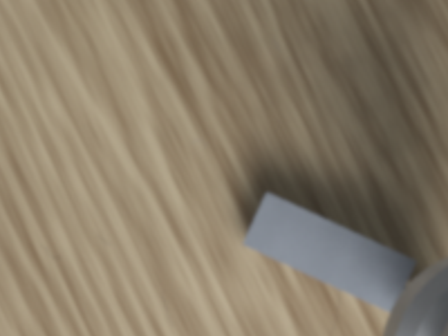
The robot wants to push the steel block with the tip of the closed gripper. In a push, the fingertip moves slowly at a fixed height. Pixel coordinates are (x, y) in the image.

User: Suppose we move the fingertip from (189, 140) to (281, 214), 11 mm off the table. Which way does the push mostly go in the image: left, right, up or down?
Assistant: right

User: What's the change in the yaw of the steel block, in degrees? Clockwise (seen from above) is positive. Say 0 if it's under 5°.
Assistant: 0
